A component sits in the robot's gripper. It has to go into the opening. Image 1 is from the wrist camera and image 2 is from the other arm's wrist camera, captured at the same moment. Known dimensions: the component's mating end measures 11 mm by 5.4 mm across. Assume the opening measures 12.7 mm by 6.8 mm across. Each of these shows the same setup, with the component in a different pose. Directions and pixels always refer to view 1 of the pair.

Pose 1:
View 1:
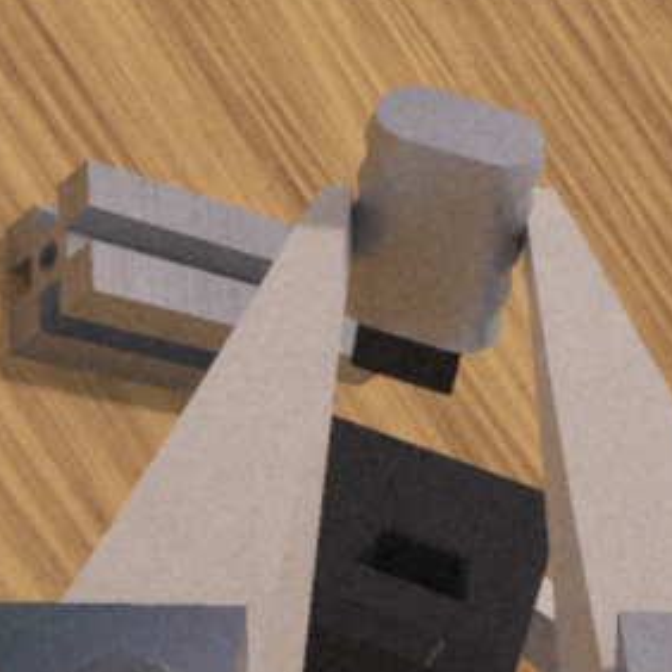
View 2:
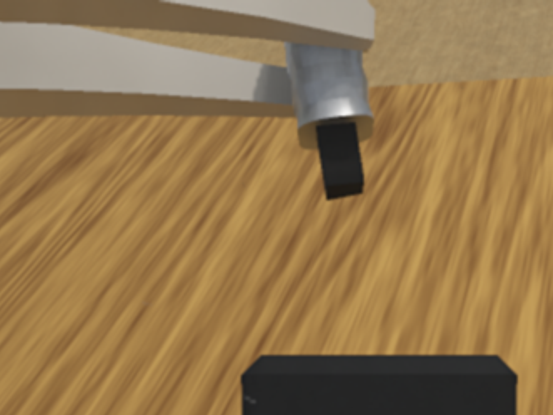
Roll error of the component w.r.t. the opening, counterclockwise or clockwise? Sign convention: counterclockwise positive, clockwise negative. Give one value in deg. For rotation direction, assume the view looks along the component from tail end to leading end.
+2
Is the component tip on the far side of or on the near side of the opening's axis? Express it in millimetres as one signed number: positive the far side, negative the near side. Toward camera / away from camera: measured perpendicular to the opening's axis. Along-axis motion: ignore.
+0.8
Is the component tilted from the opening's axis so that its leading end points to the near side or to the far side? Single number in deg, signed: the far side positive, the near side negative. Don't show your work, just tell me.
+9
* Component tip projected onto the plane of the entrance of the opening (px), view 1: (360, 536)

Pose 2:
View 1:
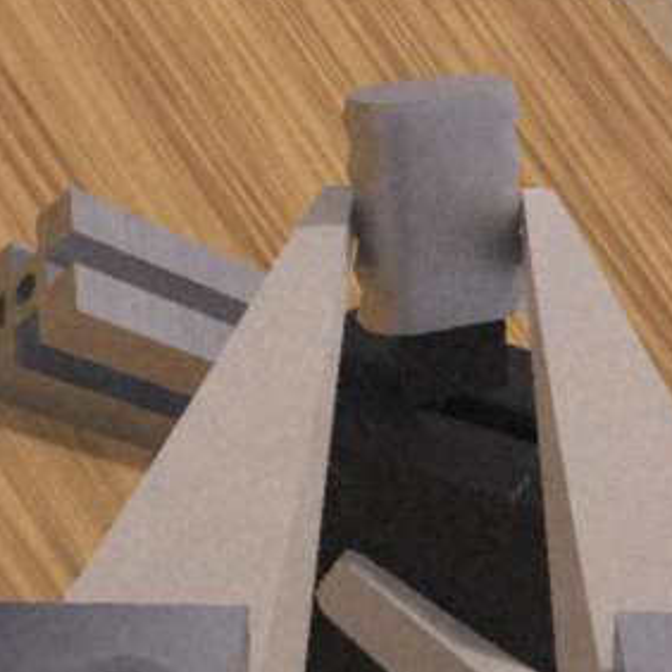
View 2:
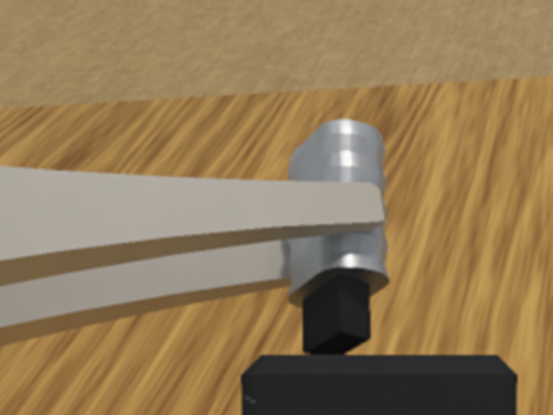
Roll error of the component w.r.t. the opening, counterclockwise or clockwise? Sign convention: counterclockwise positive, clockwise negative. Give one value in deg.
+31
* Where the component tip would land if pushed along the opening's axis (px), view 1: (444, 401)

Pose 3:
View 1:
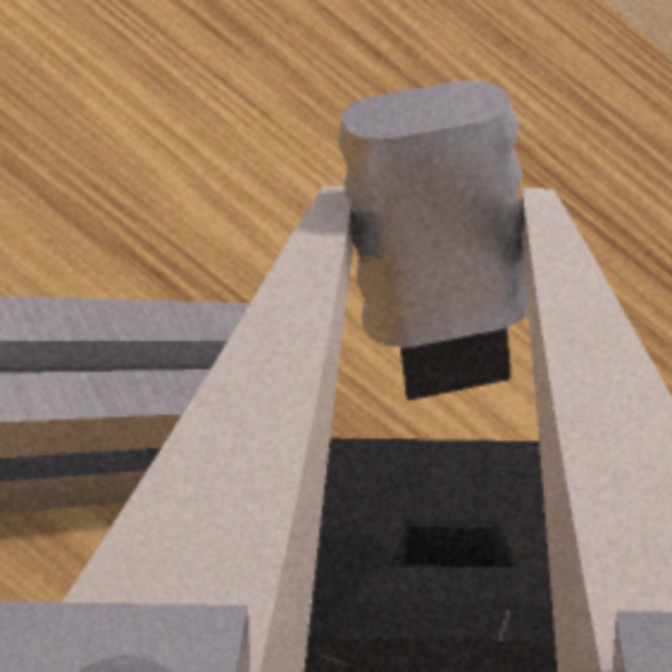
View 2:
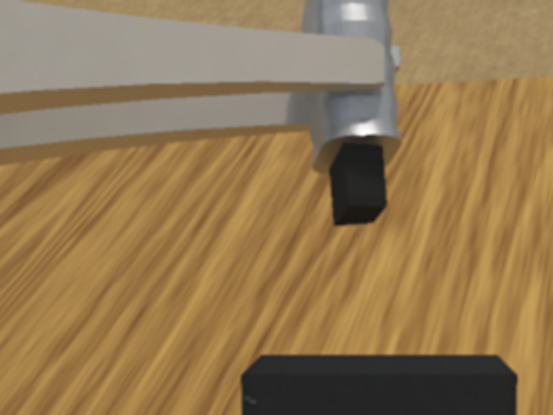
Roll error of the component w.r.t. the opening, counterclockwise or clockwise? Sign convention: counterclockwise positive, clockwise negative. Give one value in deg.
+13
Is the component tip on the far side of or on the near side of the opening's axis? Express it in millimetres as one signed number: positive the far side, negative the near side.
+2.5
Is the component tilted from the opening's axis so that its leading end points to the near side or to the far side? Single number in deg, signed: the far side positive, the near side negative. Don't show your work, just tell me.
+5
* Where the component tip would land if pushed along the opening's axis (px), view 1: (450, 528)

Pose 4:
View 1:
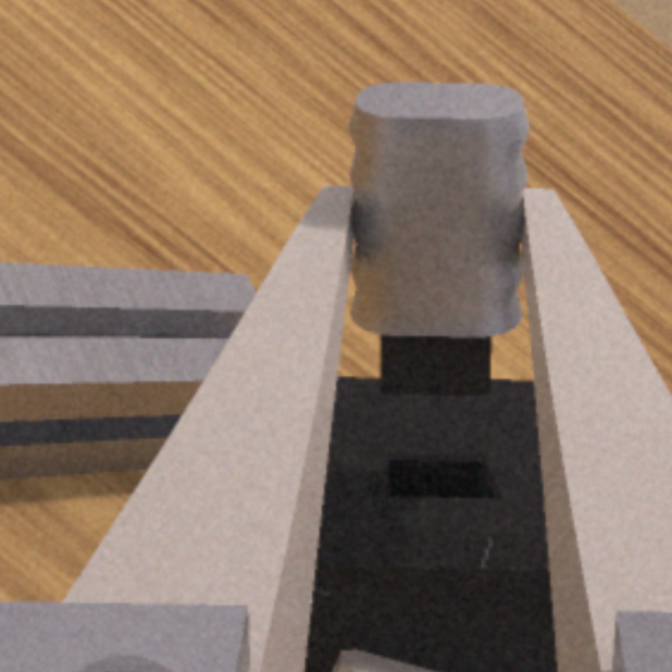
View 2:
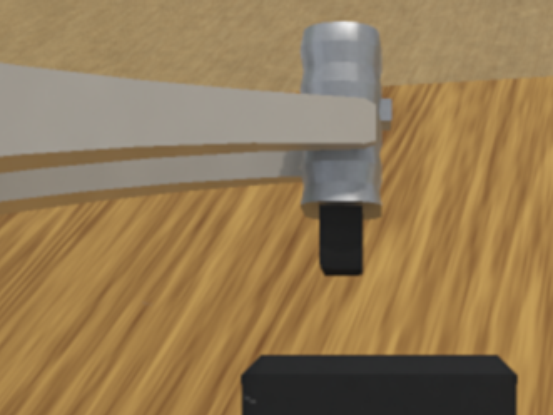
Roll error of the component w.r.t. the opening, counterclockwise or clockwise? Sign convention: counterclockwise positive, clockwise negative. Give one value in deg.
0
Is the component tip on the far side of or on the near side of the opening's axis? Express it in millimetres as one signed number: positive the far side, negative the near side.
0.0
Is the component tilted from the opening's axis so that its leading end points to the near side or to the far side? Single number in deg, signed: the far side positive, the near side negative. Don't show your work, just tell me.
0
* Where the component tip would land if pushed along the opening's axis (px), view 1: (434, 475)

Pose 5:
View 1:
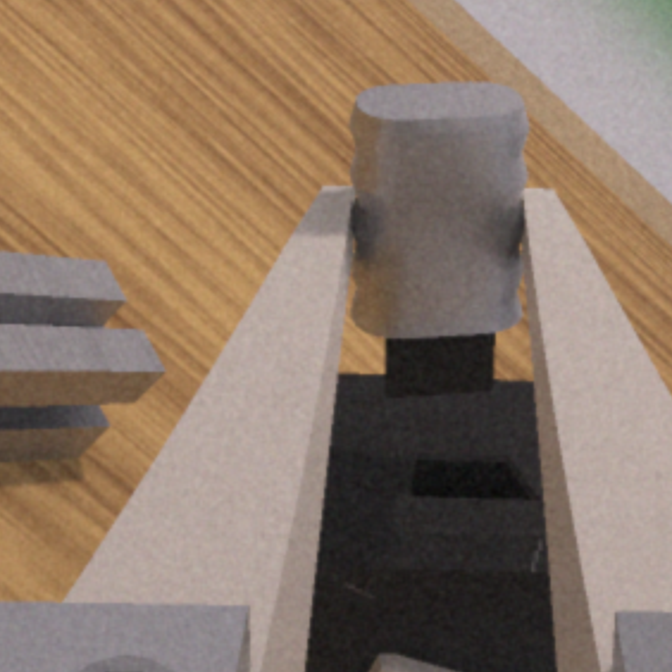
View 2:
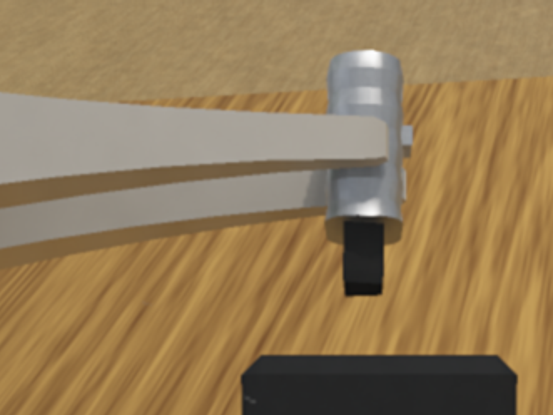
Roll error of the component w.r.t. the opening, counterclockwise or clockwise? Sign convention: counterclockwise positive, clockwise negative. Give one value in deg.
+1
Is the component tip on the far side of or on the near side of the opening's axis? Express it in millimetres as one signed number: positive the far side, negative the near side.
+1.7
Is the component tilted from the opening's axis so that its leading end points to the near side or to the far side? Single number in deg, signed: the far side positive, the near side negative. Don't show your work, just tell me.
+1
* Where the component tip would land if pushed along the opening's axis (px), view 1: (423, 459)

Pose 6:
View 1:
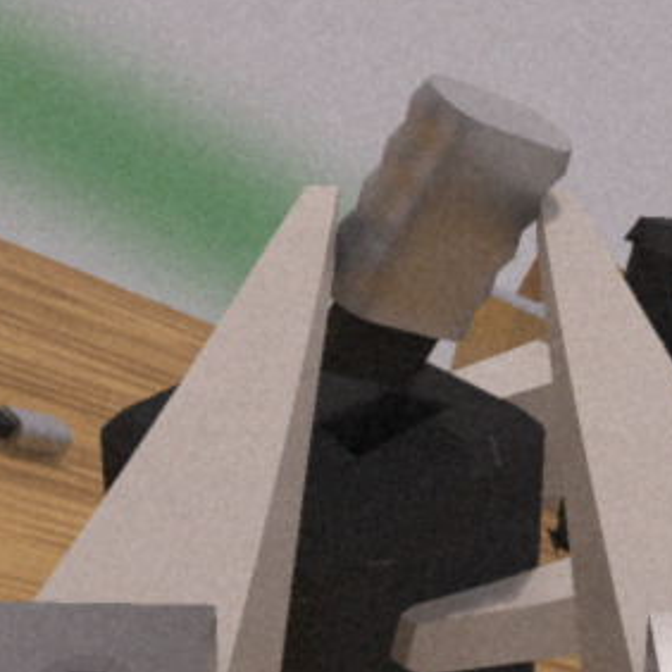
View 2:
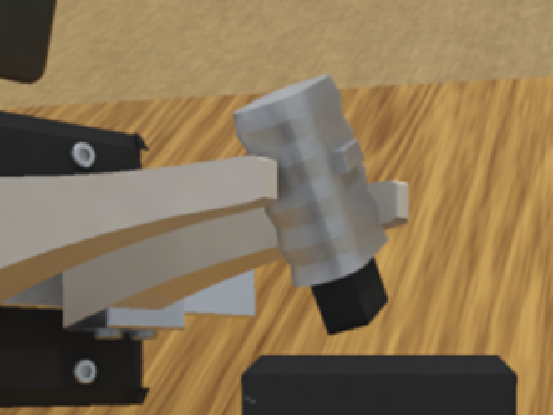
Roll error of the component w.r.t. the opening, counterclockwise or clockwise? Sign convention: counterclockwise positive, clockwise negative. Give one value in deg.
-23
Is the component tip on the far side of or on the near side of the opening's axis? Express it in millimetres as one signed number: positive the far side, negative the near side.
+1.1
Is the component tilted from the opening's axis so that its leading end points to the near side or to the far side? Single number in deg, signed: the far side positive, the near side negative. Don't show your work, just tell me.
-1
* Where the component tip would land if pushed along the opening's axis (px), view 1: (354, 411)
